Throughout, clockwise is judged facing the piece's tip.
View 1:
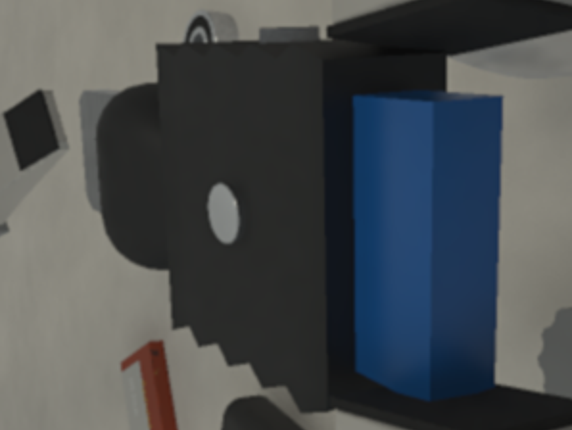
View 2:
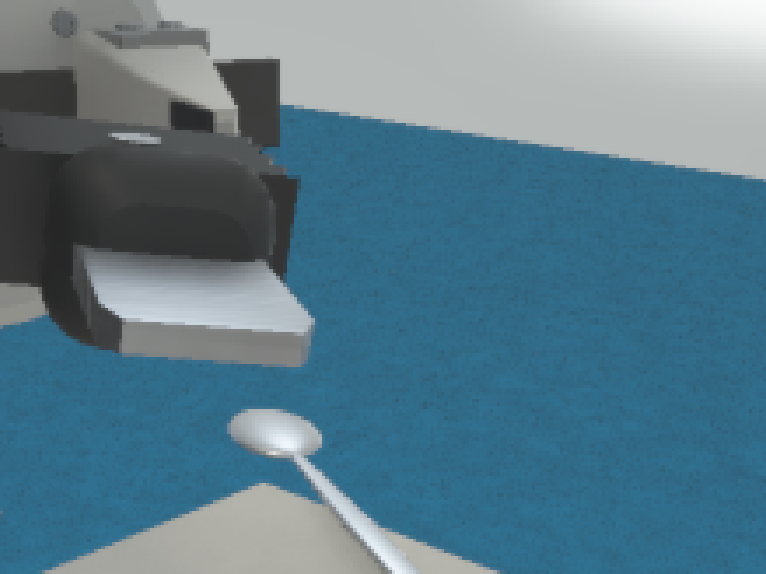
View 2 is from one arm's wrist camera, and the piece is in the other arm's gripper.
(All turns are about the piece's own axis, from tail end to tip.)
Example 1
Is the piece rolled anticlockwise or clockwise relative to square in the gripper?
Clockwise
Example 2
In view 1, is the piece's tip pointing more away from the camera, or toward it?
Away
